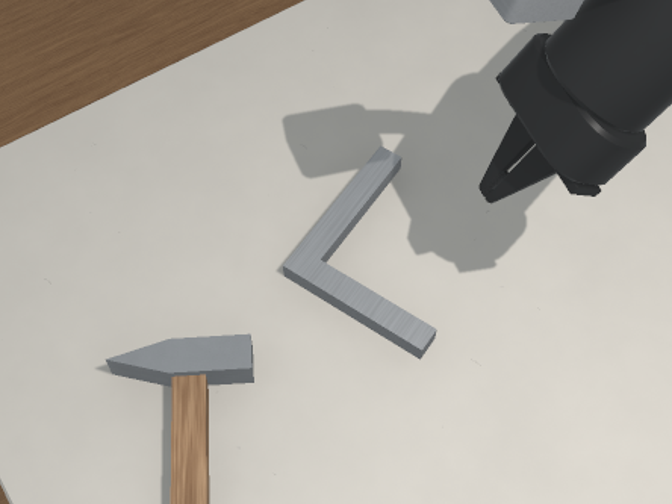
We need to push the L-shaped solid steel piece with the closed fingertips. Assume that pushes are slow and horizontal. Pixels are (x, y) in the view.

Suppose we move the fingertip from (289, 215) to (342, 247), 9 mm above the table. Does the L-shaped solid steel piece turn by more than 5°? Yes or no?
No
